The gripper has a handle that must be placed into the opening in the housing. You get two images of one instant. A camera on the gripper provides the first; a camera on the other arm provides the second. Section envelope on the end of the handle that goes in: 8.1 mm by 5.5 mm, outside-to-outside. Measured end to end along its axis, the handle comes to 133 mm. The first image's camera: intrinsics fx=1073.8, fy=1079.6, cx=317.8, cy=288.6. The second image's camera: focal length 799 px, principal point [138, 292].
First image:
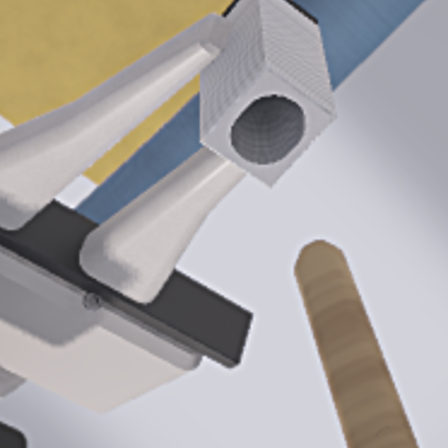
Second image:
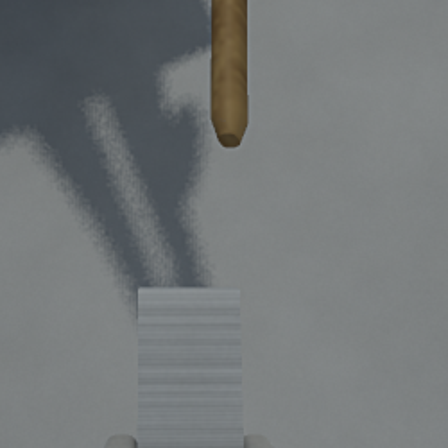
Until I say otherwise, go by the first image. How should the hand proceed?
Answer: Swing the handle's rear end 6° to the left and 3° further from the camera, pivoting on its leading end. Turn it 25° anticlockwise, as seen from its rear end. Shift the handle 5.0 mm to the left and 5.5 mm nearer to the camera. Then push it straight in.
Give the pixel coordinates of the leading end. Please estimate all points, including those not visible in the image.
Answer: [314, 250]
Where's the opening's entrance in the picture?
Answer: [268, 130]
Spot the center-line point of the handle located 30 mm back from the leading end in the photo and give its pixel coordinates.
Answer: [357, 373]
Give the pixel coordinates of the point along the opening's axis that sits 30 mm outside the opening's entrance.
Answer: [278, 233]
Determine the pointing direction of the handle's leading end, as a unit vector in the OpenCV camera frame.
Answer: [-0.19, -0.55, 0.81]
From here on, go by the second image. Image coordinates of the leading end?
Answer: [229, 140]
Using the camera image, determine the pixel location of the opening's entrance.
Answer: [186, 300]
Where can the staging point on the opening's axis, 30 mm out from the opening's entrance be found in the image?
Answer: [185, 130]
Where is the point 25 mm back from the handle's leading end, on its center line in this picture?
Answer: [229, 20]
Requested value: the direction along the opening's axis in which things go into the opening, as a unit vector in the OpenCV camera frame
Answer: [-0.01, 0.97, -0.24]
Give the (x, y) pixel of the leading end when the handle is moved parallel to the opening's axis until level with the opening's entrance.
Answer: [232, 300]
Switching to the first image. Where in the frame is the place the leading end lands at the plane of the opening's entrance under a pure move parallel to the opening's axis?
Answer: [301, 155]
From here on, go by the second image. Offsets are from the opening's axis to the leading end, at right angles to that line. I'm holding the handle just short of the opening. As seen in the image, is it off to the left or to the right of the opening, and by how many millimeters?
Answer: To the right, 7.5 mm
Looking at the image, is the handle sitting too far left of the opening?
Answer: No
